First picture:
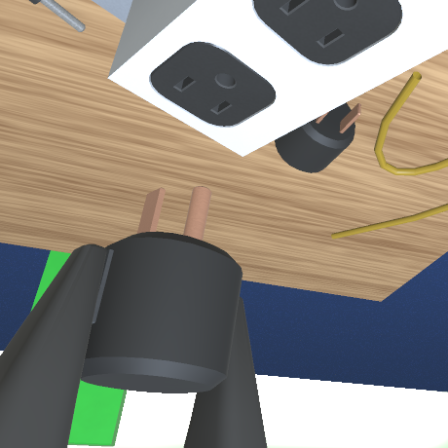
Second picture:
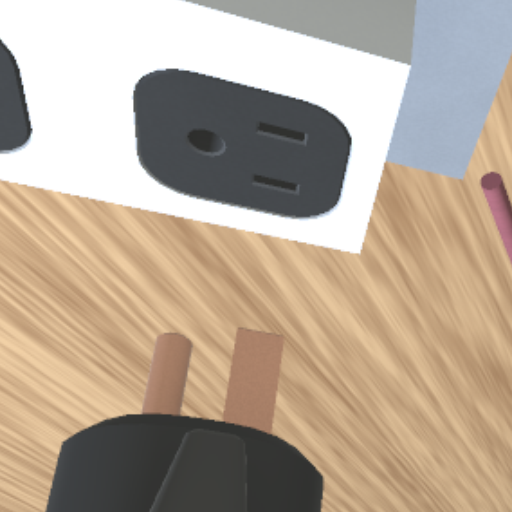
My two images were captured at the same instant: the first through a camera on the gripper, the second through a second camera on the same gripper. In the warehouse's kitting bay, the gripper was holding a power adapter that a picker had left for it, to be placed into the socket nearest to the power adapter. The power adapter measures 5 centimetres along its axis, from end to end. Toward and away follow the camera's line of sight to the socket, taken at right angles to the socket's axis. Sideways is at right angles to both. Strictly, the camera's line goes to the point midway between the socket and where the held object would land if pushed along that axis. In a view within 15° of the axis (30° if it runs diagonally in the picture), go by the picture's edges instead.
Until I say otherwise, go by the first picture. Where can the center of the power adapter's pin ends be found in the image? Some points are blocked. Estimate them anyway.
[189, 195]
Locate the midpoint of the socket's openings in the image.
[213, 89]
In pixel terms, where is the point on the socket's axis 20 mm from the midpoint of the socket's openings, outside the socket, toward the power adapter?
[201, 145]
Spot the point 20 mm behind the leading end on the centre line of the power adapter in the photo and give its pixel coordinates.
[174, 264]
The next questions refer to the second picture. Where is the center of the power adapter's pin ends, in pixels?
[219, 347]
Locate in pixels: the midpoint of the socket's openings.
[244, 152]
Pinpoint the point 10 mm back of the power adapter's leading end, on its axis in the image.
[208, 408]
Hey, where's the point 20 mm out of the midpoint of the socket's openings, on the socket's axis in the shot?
[227, 255]
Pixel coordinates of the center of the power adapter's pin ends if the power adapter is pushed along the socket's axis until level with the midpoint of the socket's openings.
[251, 153]
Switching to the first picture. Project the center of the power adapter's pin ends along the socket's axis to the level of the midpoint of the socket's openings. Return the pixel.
[211, 90]
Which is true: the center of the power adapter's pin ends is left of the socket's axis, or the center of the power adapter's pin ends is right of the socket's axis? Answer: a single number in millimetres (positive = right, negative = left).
-0.5
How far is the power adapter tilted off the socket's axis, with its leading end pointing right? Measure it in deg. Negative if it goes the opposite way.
0
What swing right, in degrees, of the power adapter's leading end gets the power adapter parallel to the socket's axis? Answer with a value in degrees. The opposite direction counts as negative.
0
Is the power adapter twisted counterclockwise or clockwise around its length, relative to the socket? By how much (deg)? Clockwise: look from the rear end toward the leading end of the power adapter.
2° clockwise
